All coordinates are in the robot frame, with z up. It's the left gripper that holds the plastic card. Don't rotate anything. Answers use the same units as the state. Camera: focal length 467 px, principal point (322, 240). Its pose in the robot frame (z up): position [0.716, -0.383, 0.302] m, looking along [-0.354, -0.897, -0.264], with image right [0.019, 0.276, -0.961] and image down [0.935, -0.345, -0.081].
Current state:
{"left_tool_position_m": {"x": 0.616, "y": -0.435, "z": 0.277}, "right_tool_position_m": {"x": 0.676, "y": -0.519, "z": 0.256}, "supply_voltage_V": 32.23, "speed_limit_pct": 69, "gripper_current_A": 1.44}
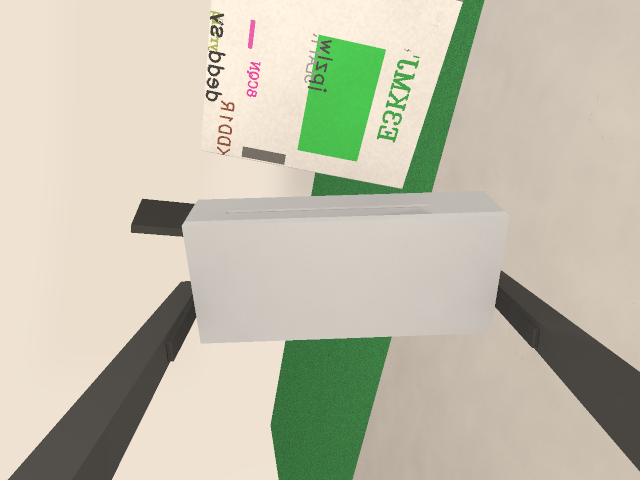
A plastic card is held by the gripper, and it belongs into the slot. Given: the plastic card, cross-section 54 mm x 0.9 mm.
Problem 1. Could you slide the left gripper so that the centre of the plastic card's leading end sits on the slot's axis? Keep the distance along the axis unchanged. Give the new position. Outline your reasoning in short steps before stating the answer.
Now at {"x": 0.616, "y": -0.435, "z": 0.277}
Move by {"x": 0.002, "y": 0.003, "z": -0.006}
x: 0.616 + 0.002 = 0.618
y: -0.435 + 0.003 = -0.432
z: 0.277 - 0.006 = 0.271
Answer: {"x": 0.618, "y": -0.432, "z": 0.271}
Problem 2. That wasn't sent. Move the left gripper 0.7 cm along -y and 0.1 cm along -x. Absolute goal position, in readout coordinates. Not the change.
{"x": 0.615, "y": -0.442, "z": 0.277}
